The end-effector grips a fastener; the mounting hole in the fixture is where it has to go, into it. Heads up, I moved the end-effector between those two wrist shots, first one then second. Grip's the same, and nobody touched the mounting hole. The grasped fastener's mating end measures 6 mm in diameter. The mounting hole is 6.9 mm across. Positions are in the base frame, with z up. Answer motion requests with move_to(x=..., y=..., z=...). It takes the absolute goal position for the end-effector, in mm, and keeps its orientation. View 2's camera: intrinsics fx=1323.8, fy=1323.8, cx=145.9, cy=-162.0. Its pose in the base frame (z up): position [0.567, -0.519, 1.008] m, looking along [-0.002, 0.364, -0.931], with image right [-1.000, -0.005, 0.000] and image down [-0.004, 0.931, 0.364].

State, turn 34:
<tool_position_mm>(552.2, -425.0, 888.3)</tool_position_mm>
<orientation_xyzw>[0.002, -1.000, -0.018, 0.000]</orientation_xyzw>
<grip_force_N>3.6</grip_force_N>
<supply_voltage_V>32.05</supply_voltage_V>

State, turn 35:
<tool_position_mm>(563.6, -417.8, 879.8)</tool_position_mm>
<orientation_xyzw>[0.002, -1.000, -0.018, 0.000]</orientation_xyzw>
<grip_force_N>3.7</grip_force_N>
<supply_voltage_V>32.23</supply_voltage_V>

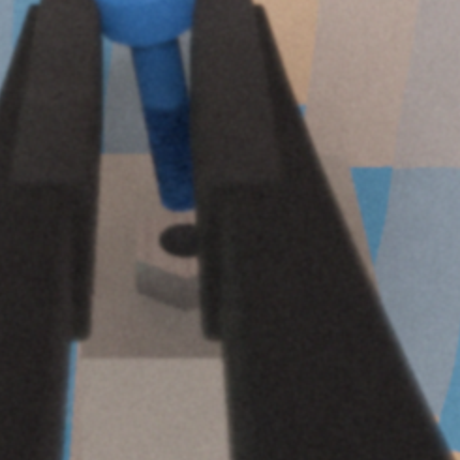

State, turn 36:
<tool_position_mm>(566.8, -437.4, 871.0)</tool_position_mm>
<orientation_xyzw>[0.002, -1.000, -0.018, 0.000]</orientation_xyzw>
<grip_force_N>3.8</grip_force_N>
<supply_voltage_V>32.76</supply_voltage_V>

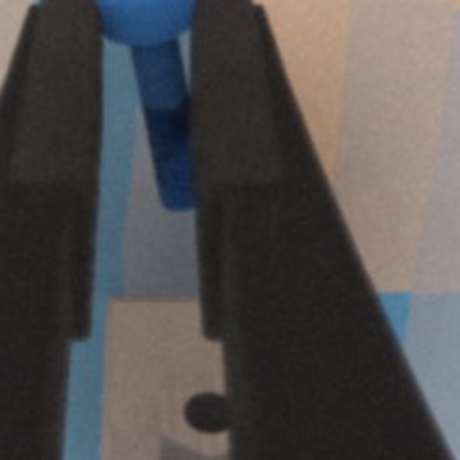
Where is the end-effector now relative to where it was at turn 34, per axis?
(14.6, -12.4, -17.3)
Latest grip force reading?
3.8 N
